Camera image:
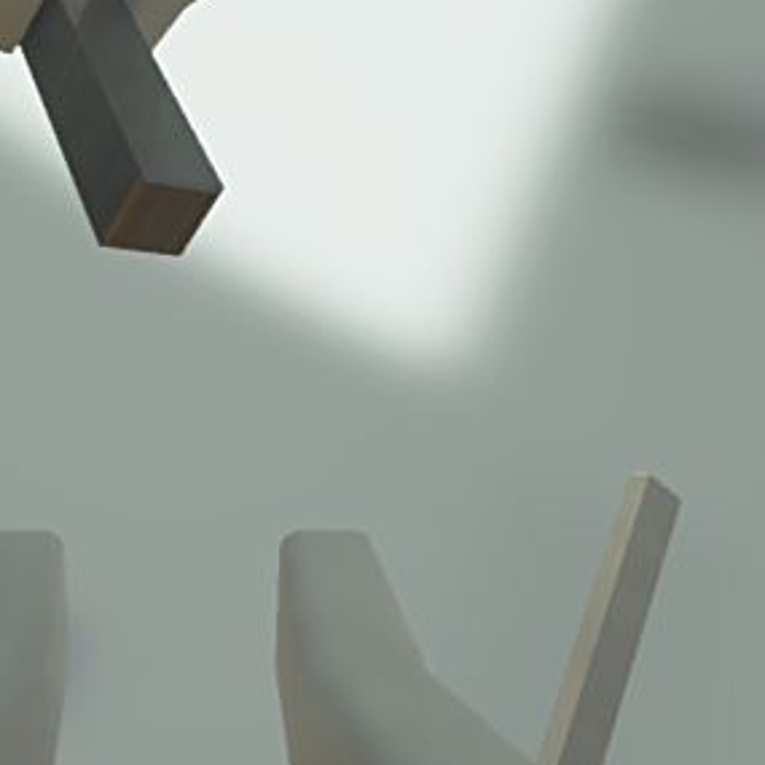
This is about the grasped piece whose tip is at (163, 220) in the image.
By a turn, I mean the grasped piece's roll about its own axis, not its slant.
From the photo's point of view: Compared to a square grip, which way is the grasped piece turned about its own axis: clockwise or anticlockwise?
anticlockwise

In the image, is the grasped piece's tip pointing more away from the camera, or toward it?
toward
